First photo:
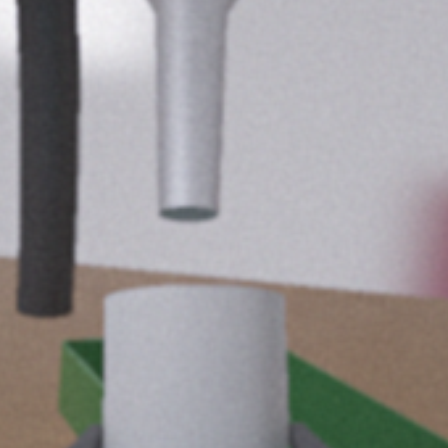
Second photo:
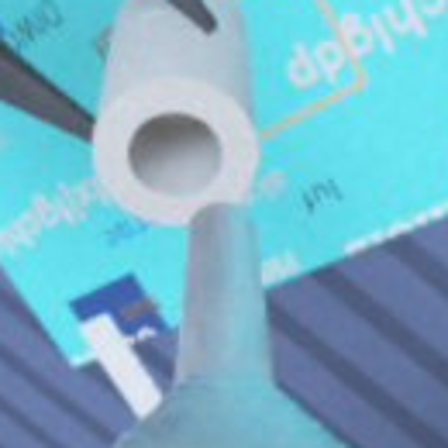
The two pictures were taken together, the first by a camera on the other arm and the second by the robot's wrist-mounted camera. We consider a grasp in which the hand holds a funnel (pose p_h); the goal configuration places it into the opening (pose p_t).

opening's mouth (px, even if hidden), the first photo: (194, 300)
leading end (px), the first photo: (188, 214)
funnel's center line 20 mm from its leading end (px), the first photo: (189, 113)
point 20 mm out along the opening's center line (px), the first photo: (193, 186)
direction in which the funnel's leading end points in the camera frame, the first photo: [-0.01, 0.99, -0.17]
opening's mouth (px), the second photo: (175, 155)
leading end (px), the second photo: (221, 229)
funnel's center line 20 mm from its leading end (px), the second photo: (223, 304)
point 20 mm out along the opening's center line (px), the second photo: (172, 216)
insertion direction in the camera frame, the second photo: [0.00, -0.66, 0.75]
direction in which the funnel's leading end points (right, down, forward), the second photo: [0.00, -0.67, 0.74]
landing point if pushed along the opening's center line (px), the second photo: (220, 176)
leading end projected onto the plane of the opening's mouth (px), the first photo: (189, 307)
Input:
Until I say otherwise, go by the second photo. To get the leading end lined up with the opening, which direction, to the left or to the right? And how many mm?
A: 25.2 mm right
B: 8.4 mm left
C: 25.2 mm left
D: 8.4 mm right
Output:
B
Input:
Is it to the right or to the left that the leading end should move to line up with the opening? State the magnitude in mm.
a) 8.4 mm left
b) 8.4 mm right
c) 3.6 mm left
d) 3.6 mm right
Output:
a
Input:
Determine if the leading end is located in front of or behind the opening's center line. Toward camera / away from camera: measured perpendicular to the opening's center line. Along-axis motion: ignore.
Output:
behind
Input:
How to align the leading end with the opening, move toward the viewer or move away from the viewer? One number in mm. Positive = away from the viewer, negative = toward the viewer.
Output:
-4.2
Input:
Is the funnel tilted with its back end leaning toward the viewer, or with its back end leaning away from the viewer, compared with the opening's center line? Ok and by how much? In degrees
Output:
1° away
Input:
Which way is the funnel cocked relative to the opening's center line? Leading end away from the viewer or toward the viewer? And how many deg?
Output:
1° toward
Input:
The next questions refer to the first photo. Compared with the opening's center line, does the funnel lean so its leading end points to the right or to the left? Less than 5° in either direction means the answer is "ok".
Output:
ok
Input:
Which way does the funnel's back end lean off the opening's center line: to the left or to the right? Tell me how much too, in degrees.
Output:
1° right
